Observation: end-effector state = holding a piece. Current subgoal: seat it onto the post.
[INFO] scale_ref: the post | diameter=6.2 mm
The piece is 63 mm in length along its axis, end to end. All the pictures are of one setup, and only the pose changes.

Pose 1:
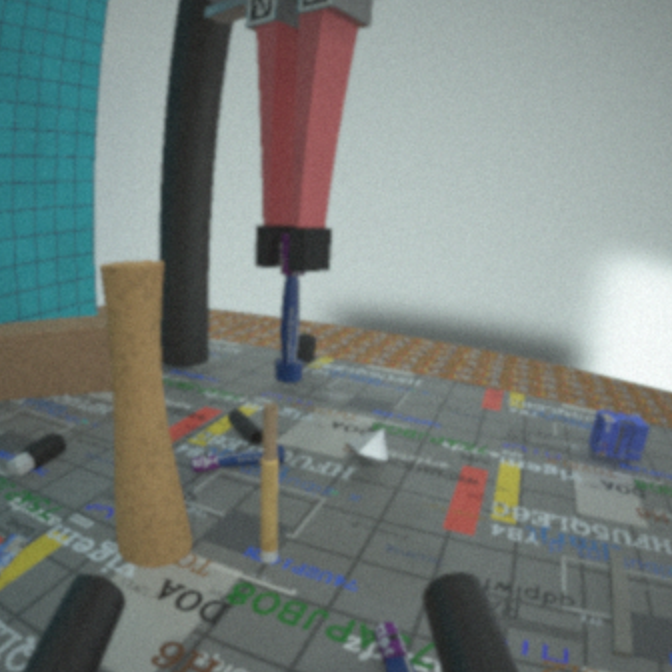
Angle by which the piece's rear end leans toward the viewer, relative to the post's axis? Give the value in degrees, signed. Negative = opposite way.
1
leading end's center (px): [288, 378]
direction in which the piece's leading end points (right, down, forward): [-0.06, 0.90, 0.43]

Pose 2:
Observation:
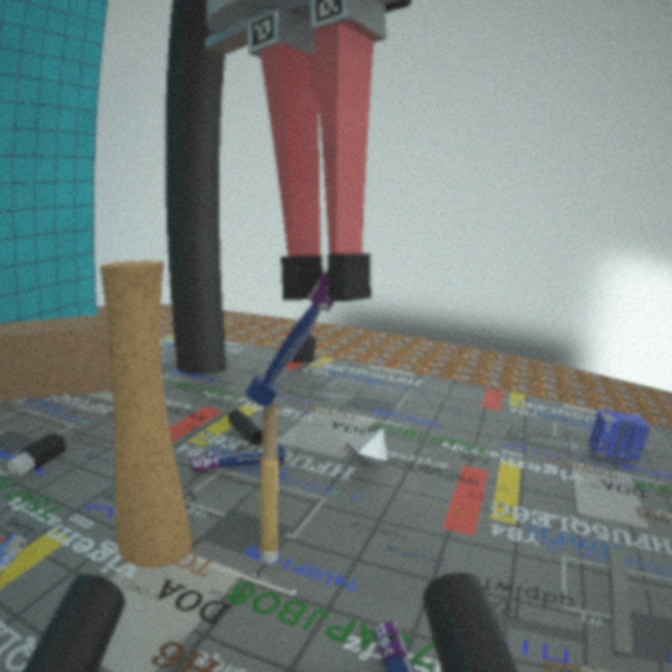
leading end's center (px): [257, 398]
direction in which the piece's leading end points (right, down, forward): [-0.55, 0.78, 0.30]
